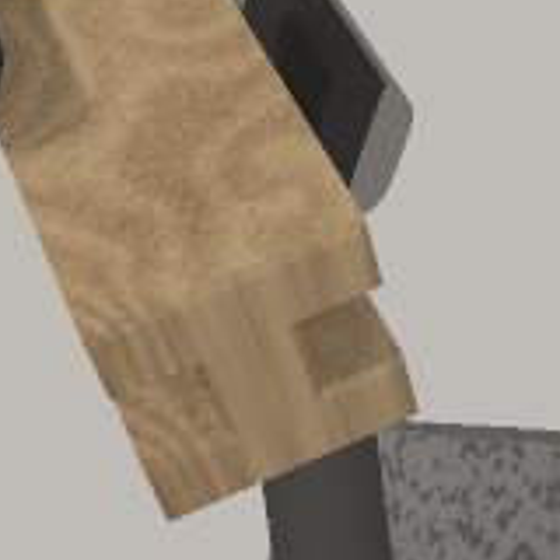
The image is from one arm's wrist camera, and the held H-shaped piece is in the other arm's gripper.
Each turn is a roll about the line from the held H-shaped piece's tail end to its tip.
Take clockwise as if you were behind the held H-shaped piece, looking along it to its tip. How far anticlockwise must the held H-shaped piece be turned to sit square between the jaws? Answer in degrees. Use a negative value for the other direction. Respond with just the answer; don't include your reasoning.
30.7
